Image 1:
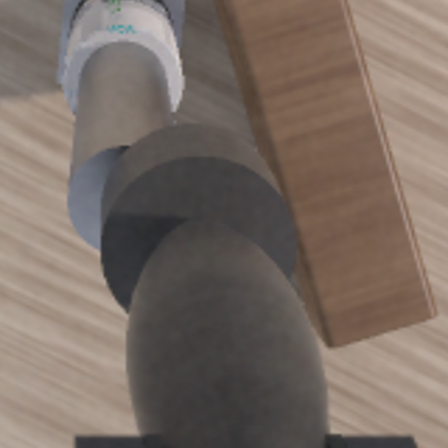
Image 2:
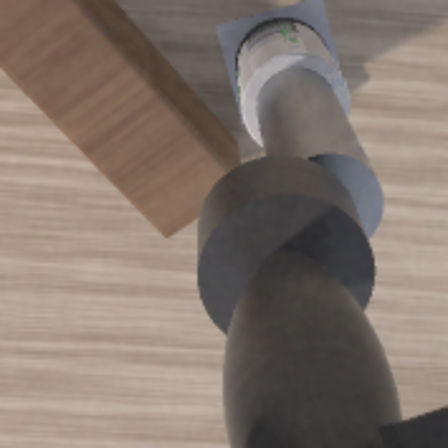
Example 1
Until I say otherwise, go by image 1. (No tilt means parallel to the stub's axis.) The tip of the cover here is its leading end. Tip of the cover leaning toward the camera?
No
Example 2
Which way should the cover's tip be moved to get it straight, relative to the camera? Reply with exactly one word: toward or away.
toward
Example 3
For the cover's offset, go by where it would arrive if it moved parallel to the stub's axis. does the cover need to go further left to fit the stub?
yes
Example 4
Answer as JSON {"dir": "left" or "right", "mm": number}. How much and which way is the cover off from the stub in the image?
{"dir": "right", "mm": 9.6}
